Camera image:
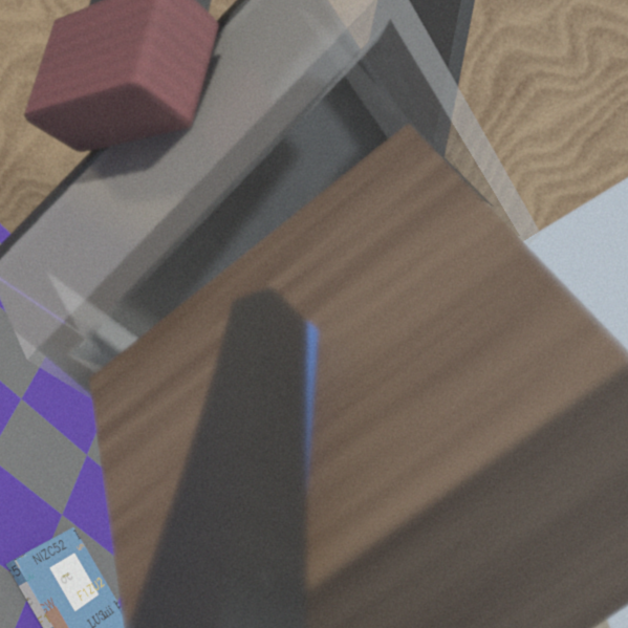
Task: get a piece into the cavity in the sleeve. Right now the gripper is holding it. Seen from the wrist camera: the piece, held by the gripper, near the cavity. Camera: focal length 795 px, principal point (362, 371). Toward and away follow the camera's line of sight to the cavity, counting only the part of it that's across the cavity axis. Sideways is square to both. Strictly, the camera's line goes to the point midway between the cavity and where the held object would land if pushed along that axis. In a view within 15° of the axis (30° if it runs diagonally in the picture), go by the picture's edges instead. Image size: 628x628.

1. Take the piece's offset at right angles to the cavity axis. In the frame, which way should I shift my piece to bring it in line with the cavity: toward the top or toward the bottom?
top
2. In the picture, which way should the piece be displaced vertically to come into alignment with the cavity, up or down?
Up
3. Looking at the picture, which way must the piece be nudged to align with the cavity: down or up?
Up
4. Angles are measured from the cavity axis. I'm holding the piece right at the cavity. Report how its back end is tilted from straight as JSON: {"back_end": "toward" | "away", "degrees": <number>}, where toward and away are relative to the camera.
{"back_end": "toward", "degrees": 3}
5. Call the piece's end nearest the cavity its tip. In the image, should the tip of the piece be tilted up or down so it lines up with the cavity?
down
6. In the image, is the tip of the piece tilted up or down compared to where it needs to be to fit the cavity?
up
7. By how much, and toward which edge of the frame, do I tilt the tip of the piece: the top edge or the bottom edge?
12° toward the bottom edge
